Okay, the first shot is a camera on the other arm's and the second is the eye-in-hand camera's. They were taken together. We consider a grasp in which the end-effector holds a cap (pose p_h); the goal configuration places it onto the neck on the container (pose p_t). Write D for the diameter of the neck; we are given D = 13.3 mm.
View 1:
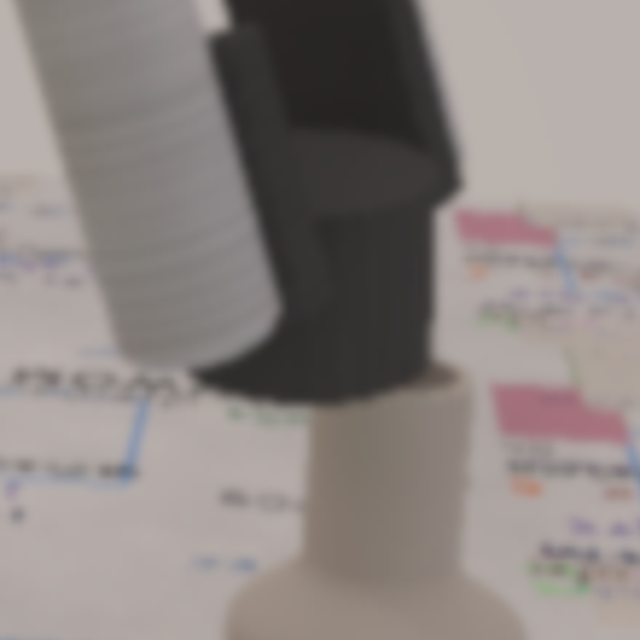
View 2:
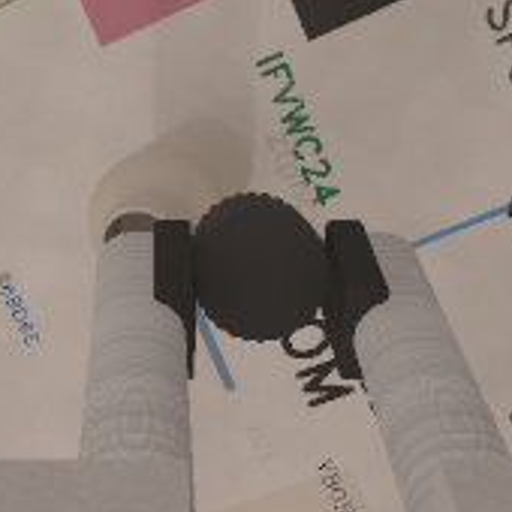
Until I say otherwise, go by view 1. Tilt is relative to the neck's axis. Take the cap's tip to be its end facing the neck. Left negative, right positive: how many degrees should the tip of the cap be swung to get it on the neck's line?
-3°
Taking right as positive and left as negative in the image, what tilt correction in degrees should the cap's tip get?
-3°
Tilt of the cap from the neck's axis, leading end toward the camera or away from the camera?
away
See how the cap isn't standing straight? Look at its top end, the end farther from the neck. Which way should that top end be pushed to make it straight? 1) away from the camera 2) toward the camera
1
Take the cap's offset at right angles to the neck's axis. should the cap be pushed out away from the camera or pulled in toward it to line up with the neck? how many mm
pushed out away from the camera, 17.1 mm
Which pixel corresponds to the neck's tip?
(394, 372)
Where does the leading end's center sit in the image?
(304, 354)
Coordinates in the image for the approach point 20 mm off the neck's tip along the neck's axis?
(411, 132)
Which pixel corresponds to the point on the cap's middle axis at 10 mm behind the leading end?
(304, 229)
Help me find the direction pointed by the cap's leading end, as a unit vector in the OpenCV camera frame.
[0.04, 0.93, 0.38]
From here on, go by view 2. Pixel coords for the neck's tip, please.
(136, 245)
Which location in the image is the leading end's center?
(251, 255)
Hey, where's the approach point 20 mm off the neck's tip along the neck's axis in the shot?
(114, 271)
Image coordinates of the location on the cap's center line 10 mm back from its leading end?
(258, 268)
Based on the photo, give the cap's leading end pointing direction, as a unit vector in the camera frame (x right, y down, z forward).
[0.00, -0.21, 0.98]
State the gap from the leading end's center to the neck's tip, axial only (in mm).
6.0 mm
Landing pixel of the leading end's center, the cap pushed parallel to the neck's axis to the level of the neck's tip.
(253, 247)
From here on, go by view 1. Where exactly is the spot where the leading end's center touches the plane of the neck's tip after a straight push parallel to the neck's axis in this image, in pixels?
(299, 429)
